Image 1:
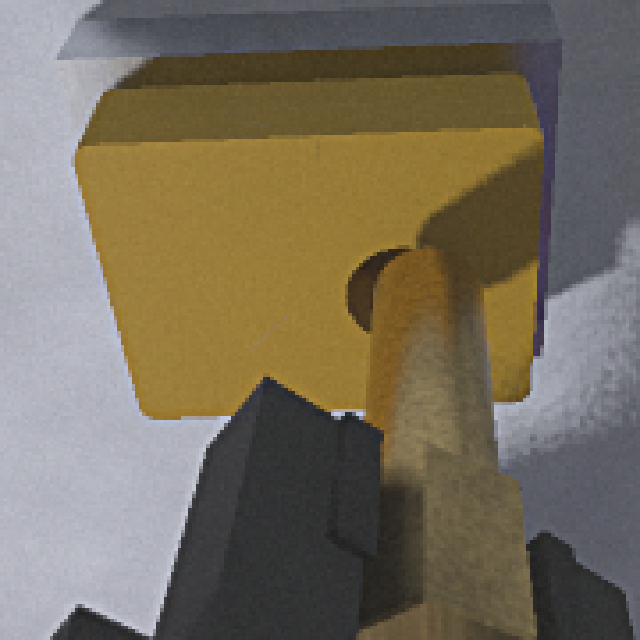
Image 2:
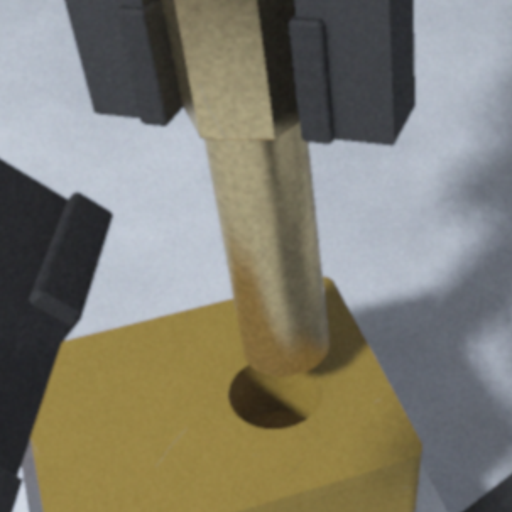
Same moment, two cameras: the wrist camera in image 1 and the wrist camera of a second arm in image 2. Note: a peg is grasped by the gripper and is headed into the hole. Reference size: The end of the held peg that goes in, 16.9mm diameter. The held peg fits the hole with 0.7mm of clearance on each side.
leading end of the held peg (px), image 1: (428, 297)
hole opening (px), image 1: (402, 296)
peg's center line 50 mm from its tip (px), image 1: (429, 510)
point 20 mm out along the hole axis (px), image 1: (406, 373)
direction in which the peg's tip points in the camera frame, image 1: [0.00, -0.59, 0.81]
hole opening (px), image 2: (275, 392)
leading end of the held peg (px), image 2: (286, 345)
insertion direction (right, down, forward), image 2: [0.02, 0.72, 0.70]
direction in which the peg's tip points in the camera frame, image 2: [0.09, 0.76, 0.64]
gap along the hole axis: 7.2 mm
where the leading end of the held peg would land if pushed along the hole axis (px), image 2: (287, 370)
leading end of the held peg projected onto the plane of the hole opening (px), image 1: (426, 271)
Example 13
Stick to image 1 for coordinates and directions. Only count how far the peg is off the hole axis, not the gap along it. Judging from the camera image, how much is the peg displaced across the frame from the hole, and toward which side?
4.1 mm toward the right
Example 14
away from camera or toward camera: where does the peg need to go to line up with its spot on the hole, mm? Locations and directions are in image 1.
away from camera, 4.4 mm
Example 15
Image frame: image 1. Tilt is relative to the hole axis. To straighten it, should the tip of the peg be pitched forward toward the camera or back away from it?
The tip should be pitched forward toward the camera.
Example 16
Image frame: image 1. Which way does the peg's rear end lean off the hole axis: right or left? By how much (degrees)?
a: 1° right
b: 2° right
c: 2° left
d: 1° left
c
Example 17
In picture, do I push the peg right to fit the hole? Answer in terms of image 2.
No
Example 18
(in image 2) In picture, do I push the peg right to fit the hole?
No
